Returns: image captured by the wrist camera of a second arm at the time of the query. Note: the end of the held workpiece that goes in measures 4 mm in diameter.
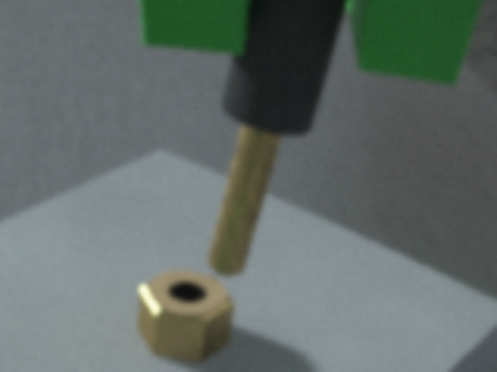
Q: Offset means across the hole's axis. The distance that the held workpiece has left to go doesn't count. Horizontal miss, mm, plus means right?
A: 4 mm

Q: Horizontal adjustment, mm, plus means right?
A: -4 mm

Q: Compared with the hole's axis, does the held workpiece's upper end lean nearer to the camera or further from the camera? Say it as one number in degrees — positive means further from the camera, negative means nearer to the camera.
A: 0

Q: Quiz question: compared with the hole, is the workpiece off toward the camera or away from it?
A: Toward it

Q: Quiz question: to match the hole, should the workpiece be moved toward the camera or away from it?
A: Away from it

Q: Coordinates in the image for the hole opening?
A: (187, 292)

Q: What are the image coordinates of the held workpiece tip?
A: (224, 269)

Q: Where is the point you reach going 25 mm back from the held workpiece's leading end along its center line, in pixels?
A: (284, 48)

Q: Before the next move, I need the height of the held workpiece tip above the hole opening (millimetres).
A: 5 mm

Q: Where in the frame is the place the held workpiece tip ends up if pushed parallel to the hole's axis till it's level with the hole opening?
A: (220, 306)
